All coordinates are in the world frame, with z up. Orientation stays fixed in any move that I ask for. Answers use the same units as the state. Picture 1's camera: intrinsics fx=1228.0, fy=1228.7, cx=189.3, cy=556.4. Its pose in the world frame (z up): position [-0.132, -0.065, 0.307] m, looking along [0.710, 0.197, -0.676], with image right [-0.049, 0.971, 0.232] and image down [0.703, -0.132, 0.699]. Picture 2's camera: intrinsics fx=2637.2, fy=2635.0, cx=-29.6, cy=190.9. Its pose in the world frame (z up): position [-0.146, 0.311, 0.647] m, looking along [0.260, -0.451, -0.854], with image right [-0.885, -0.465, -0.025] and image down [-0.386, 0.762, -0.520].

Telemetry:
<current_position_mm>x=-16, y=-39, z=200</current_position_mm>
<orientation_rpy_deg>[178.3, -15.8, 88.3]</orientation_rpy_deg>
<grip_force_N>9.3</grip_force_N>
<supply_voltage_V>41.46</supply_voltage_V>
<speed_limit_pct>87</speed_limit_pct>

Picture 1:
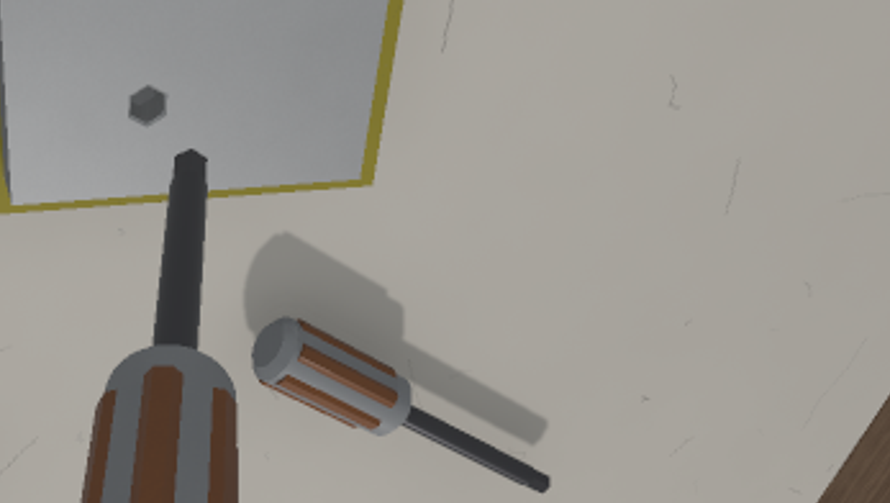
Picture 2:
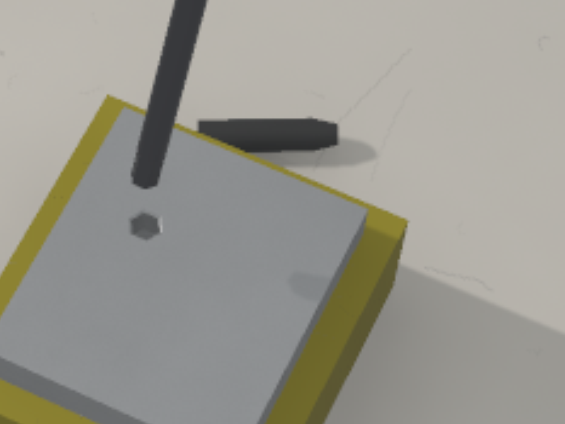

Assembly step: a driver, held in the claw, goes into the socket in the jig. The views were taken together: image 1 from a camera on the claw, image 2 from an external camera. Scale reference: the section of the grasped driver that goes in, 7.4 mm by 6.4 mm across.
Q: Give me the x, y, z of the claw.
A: x=-16, y=-39, z=200
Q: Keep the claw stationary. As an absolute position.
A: x=-16, y=-39, z=200
